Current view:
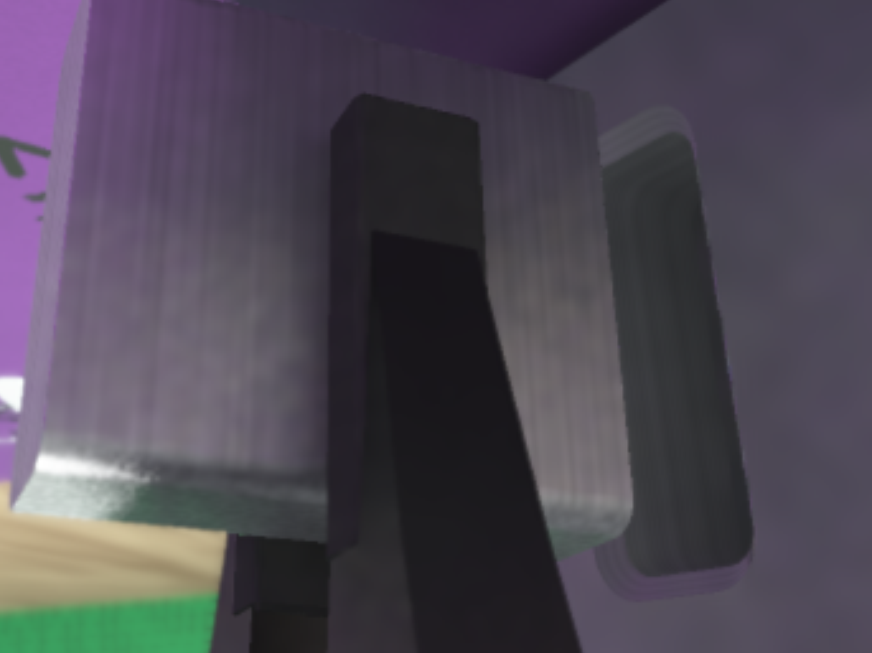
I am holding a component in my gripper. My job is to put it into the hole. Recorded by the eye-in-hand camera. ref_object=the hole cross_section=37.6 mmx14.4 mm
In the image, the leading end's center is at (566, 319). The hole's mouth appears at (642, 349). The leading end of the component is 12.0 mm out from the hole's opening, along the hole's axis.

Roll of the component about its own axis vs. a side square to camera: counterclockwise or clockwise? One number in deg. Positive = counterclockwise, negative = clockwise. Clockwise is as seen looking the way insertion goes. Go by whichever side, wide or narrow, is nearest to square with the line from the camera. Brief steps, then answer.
Across its leading end, its midline runs from (550, 122) to (584, 551)
Square to the camera, that would run from (606, 89) to (525, 548)
So it's rolled about 27° counterclockwise
=> +27
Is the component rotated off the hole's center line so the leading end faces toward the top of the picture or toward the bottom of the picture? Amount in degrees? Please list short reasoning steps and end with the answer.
Leading end at (566, 319)
30 mm back along its center line: (195, 254)
If it were straight, that would be at (219, 278)
The difference has a component of 22.4 px toward the top of the picture
At about 14.63 px/mm, that's 22.4 / 14.63 = 1.5 mm
Its rear end leans asin(1.5 / 30) = 3° that way, so its leading end points toward the bottom of the picture
=> down, 3°
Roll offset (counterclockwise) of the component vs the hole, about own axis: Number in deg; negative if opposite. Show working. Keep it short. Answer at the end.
Across its leading end, its midline runs from (550, 122) to (584, 551)
Matched to the hole, that would run from (560, 112) to (572, 555)
So it's rolled about 5° counterclockwise
=> +5
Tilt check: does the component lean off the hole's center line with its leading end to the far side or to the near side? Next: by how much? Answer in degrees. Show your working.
Leading end at (566, 319)
30 mm back along its center line: (195, 254)
If it were straight, that would be at (219, 278)
The difference has a component of 33.6 px to the far side
At about 5.98 px/mm, that's 33.6 / 5.98 = 5.6 mm
Its rear end leans asin(5.6 / 30) = 11° that way, so its leading end points to the near side
=> near side, 11°
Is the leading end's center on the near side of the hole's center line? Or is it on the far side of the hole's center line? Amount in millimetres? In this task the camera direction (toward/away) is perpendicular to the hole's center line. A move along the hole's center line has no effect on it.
near side, 3.7 mm
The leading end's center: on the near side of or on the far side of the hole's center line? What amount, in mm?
near side, 3.7 mm
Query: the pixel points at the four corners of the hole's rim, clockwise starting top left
(562, 177), (672, 117), (741, 562), (613, 580)
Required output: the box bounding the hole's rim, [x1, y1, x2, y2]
[562, 117, 741, 580]
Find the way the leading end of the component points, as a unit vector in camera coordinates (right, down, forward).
[0.93, 0.16, 0.34]
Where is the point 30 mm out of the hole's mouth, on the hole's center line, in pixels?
(343, 317)
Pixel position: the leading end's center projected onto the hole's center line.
(534, 338)
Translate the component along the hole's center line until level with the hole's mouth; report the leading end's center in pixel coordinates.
(675, 332)
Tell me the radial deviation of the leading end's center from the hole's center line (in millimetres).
4.1 mm
